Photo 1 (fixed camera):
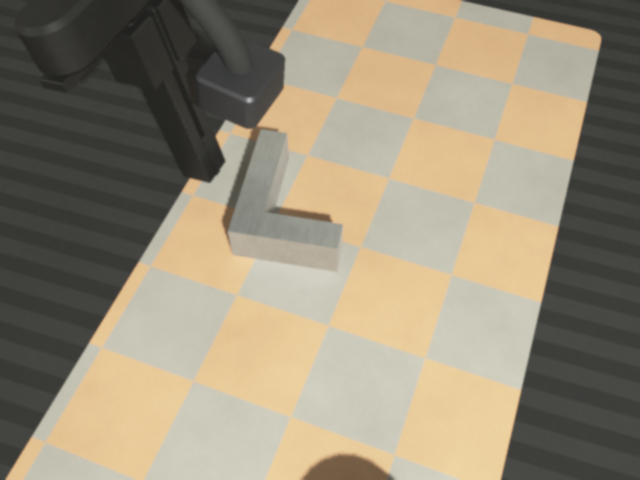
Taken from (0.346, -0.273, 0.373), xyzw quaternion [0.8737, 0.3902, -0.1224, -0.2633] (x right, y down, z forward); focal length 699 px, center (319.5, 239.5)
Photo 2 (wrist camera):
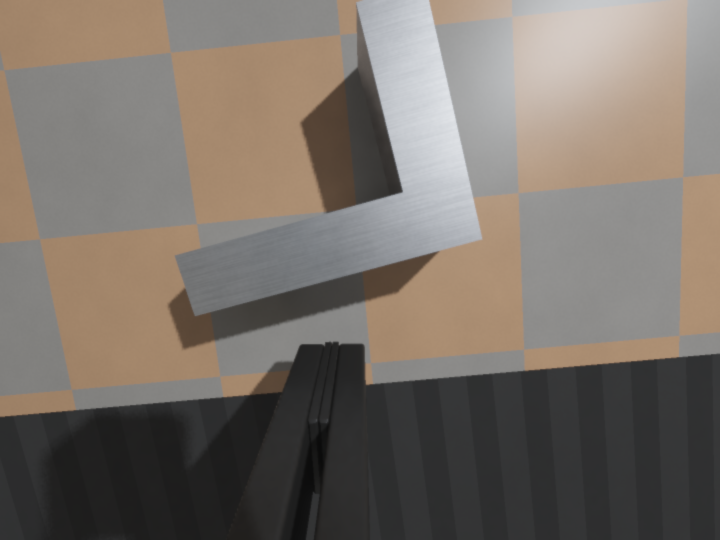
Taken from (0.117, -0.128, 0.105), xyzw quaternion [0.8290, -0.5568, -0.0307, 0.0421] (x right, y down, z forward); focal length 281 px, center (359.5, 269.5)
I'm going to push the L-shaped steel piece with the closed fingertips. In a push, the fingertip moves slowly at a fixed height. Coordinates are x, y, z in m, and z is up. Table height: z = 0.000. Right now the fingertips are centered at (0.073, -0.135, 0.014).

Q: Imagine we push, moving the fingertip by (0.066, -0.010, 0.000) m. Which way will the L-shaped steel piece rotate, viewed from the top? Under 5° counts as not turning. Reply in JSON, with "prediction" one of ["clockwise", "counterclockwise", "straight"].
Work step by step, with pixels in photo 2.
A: The push goes from (333, 369) to (440, 196).
In photo 2, it goes mostly up.
The center of mass is at (358, 198).
The push's line passes right of the center of mass.
Pushing up, right of the center of mass, turns it counterclockwise.
Answer: {"prediction": "counterclockwise"}
